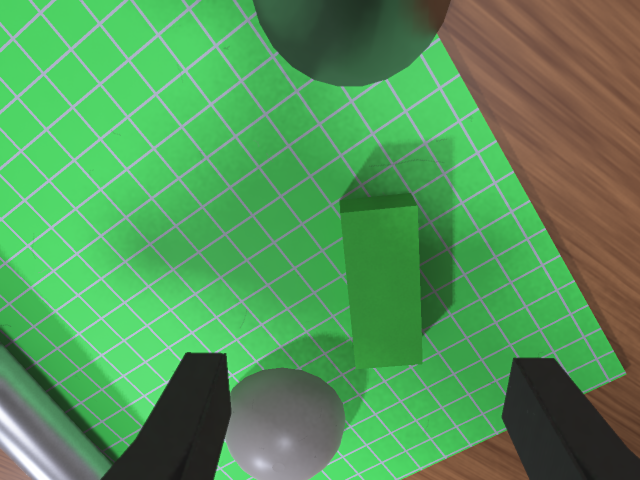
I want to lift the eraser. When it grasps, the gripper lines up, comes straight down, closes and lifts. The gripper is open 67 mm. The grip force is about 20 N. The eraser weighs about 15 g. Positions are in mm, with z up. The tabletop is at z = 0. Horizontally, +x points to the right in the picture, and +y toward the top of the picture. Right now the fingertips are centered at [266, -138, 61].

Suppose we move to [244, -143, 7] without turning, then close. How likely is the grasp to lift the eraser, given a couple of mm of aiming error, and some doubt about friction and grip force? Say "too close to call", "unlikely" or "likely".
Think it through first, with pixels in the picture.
Open fingertips: [197, 292] and [389, 295]
Their height above the table: 7 mm
Way in: a finger hits the eraser at [394, 279].
Answer: unlikely
